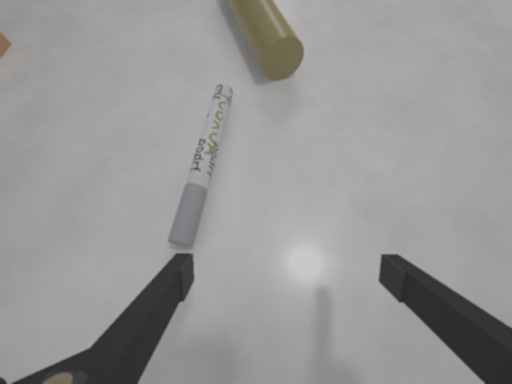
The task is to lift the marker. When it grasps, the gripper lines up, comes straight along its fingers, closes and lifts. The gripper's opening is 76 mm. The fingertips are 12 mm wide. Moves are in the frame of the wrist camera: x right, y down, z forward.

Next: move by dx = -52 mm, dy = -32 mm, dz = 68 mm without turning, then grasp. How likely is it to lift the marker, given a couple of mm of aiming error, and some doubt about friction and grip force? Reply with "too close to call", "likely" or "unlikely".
likely

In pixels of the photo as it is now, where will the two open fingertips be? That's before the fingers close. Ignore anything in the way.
[147, 190] and [254, 190]
